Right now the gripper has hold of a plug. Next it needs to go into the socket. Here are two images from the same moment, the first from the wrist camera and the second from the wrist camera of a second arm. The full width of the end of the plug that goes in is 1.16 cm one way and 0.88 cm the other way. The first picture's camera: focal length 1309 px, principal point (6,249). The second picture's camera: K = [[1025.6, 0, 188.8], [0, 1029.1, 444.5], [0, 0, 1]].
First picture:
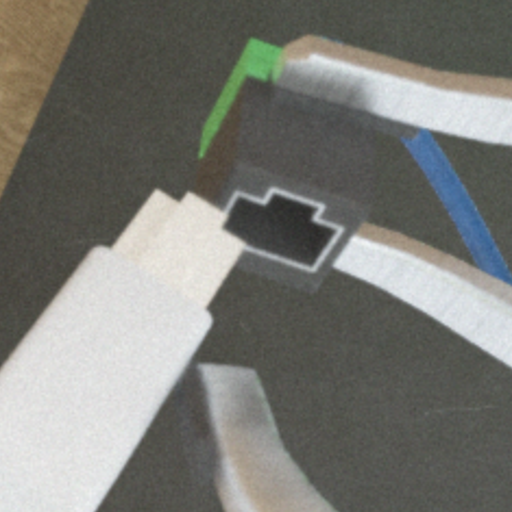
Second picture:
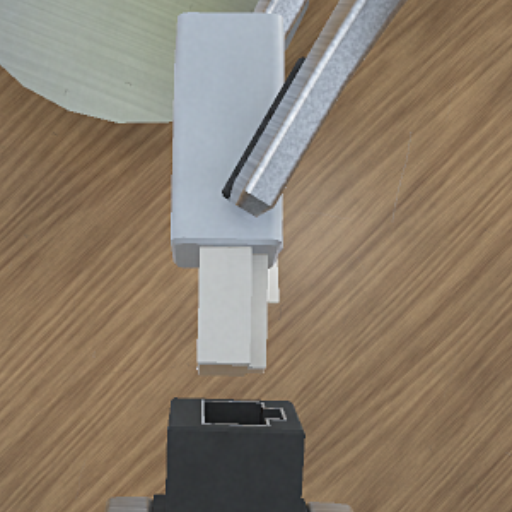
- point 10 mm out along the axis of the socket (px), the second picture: (237,331)
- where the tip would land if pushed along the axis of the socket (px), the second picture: (221,396)
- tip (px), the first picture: (190,233)
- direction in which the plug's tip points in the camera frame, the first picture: [0.49, -0.58, 0.65]
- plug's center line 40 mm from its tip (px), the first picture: (23,477)
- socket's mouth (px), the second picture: (234,412)
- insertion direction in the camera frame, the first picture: [0.20, -0.71, 0.68]

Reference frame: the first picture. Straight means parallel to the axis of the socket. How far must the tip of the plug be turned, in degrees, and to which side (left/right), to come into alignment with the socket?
17.3 degrees, left

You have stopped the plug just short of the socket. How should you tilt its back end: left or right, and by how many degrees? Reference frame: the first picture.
Right, 17.3°

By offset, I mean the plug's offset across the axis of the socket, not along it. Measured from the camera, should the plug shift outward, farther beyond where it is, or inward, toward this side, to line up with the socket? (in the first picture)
Outward
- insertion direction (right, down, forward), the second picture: [-0.03, 0.97, 0.25]
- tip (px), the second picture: (222,370)
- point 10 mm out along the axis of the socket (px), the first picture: (270,295)
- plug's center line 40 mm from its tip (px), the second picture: (228,70)

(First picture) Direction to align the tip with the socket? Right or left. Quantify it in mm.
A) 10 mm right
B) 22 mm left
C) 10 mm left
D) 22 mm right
A

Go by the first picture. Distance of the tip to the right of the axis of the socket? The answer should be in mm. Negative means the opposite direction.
-10
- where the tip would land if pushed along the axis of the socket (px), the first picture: (193,213)

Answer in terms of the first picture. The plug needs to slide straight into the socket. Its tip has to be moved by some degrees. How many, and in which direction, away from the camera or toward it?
5.0 degrees, toward the camera.

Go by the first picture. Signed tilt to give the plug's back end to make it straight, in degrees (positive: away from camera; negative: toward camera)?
+5.0°

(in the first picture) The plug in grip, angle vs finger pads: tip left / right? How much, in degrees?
right, 26.1°
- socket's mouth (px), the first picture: (275,232)
